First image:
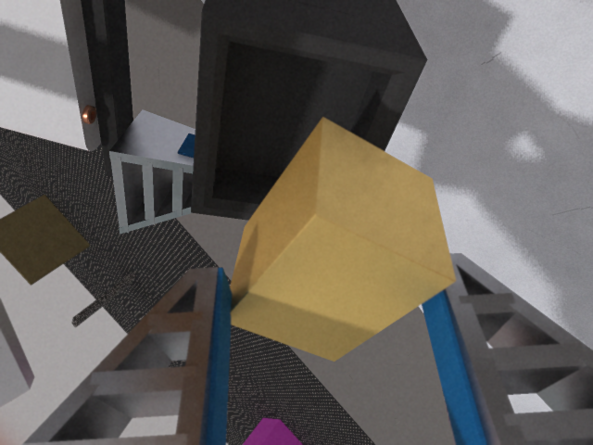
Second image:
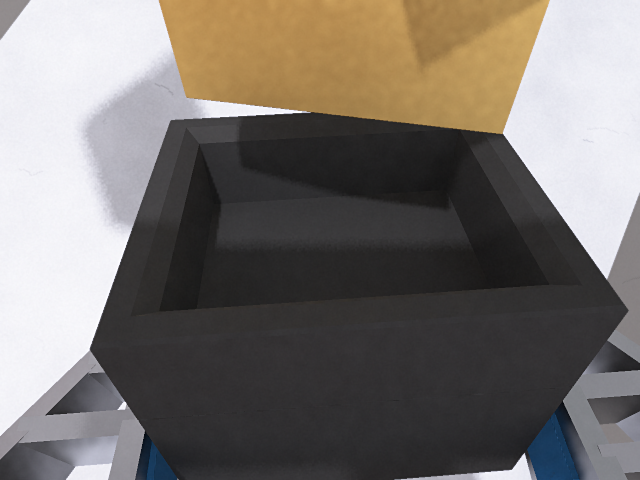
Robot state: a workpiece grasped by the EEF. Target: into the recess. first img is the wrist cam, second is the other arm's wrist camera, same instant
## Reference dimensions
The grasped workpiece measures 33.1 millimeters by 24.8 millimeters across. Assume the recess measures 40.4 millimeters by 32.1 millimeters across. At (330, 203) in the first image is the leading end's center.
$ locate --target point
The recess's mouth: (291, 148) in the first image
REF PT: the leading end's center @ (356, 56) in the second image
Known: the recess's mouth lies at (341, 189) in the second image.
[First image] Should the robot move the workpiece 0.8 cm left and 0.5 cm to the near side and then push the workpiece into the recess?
No. Tilt the workpiece's rear end 6 deg right and 2 deg to the far side, pivoting on its leading end. Roll it 17 deg counterclockwise, as seen from its rear end. Then make that move, and guide it straight in.
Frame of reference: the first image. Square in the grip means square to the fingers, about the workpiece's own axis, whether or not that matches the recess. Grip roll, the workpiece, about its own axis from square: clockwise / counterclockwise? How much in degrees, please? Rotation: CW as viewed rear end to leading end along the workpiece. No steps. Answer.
32 deg clockwise
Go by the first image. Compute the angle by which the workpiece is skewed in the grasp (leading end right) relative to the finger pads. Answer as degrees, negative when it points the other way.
7
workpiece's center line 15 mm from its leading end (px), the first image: (328, 259)
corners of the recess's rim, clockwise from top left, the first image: (227, 45), (393, 79), (334, 219), (211, 202)
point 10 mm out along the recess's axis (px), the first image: (292, 178)
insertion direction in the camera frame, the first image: [-0.03, -0.73, 0.68]
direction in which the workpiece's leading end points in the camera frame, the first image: [0.08, -0.71, 0.70]
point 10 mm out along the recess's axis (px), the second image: (342, 116)
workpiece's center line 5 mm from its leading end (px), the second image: (357, 13)
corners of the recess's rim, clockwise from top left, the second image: (196, 133), (461, 118), (555, 272), (153, 300)
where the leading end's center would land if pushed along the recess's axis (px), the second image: (353, 150)
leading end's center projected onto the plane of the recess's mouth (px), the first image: (326, 164)
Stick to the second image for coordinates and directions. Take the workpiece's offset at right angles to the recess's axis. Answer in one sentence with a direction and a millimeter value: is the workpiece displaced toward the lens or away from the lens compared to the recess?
It is displaced 9 mm away from the lens.
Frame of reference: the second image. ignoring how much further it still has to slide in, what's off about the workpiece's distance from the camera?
it's too far
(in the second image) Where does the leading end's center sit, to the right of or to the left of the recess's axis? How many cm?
0.1 cm right
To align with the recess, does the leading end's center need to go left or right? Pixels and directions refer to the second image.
left
